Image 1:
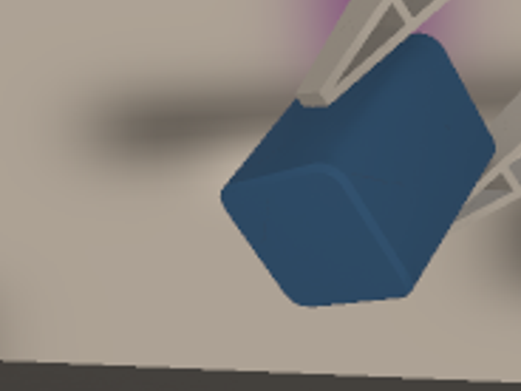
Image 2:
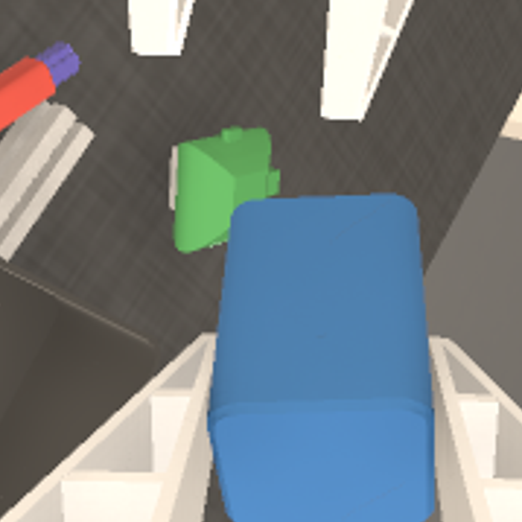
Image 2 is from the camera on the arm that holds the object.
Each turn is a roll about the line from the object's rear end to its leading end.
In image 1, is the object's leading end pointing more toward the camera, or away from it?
toward
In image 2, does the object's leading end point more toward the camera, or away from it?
away
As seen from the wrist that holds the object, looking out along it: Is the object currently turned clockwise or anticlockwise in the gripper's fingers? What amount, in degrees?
4 deg anticlockwise
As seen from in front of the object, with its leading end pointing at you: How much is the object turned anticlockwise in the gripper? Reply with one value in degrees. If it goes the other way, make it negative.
-4
